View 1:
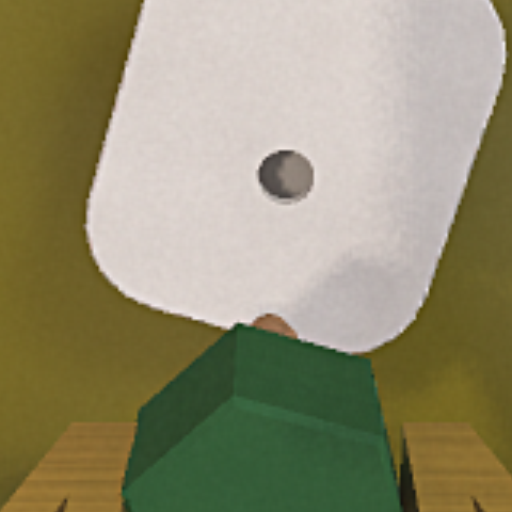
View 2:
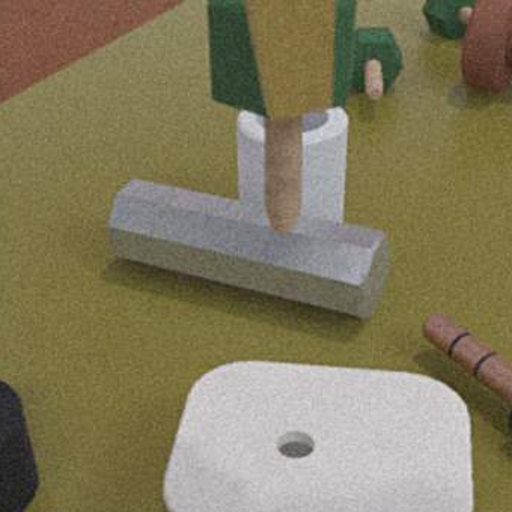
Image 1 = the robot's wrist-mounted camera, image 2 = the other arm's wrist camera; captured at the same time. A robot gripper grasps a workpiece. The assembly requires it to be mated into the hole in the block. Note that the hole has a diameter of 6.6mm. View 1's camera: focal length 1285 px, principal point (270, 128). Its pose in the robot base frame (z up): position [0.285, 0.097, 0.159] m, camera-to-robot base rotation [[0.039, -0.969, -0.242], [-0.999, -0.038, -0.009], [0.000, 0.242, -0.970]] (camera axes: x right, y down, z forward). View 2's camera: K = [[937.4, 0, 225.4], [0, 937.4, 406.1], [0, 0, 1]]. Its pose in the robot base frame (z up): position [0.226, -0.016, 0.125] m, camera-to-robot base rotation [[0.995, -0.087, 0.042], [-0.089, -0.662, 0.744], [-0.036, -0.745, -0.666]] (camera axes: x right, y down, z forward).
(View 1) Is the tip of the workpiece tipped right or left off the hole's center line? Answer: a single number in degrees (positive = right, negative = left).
0
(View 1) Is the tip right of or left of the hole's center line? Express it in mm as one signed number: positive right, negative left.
-2
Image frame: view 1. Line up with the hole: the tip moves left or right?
right
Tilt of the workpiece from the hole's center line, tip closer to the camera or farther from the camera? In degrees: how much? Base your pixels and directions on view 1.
0°
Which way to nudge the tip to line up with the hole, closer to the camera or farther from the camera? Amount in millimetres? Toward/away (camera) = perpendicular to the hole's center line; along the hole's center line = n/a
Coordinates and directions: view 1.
closer, 2 mm
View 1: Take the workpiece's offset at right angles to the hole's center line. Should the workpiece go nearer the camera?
Yes
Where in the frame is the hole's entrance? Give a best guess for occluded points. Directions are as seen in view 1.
(285, 177)
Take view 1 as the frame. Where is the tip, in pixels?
(269, 332)
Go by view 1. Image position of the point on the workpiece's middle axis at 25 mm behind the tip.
(269, 482)
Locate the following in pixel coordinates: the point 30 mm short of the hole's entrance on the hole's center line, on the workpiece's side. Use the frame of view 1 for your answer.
(289, 268)
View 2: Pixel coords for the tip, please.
(282, 226)
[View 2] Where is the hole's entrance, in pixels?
(295, 444)
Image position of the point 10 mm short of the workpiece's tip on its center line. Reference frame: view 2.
(283, 159)
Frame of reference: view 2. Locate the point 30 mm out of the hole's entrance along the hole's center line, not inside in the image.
(298, 294)
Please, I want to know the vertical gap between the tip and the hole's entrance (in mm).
40 mm
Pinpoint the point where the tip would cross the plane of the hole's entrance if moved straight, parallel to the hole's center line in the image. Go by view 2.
(281, 438)
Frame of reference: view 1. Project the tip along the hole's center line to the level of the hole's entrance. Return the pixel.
(269, 193)
